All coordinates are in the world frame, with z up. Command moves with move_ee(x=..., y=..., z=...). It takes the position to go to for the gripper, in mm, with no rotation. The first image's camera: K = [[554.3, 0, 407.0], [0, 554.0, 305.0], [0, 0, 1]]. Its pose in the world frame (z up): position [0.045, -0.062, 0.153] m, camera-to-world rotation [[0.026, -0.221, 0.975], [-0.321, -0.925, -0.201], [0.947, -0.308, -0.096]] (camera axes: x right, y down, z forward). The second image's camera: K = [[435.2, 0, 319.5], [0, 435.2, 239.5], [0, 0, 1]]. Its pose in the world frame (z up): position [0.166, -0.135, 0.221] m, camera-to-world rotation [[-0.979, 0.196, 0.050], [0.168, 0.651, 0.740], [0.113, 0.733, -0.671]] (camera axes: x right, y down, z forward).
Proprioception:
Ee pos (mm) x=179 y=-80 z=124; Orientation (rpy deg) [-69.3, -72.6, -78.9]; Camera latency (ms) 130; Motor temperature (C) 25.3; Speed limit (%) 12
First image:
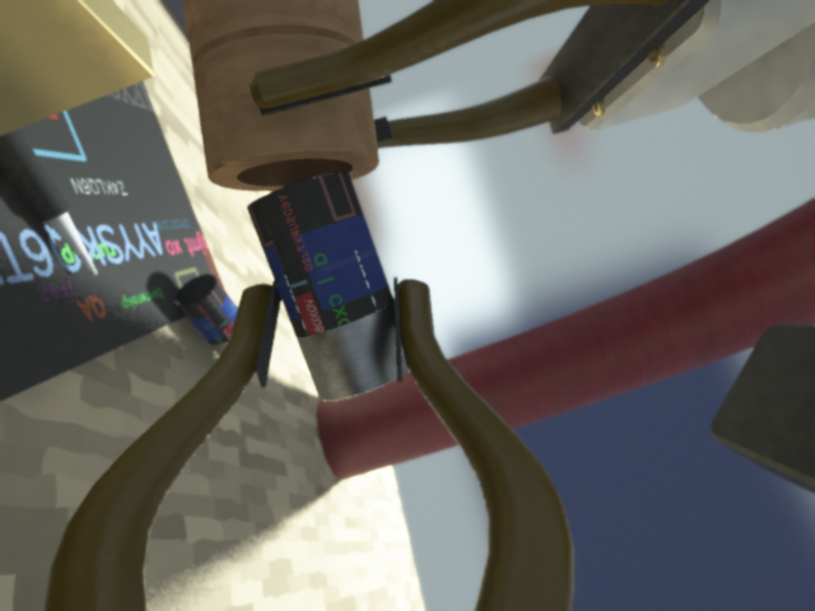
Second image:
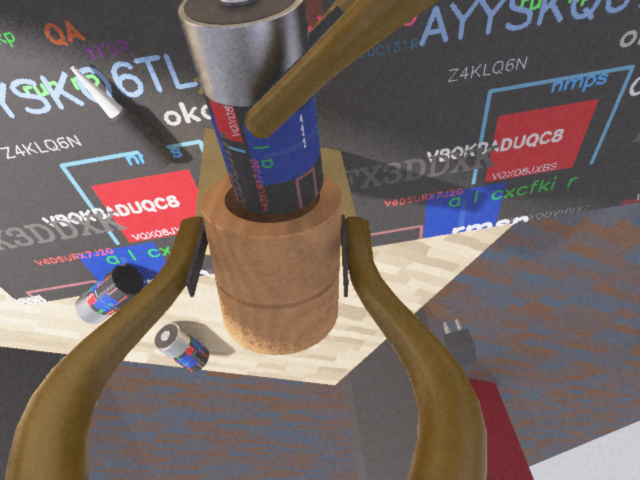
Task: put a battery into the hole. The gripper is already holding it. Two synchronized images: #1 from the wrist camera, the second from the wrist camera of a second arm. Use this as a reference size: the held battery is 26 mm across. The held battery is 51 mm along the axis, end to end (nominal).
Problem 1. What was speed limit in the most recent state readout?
12%

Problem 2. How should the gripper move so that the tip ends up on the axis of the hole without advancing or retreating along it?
move_ee(x=181, y=-80, z=123)
